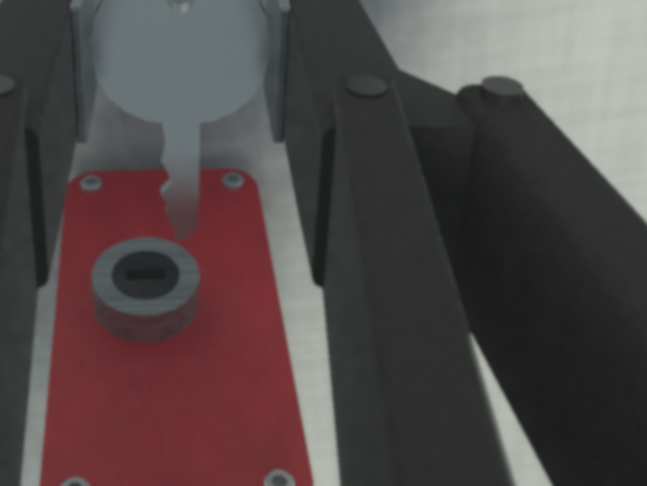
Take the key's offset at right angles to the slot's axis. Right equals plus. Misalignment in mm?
6.1 mm
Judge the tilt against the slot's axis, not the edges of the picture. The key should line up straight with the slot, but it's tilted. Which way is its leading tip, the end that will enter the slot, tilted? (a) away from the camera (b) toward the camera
b
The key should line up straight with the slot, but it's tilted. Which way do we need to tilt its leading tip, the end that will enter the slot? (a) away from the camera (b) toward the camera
a
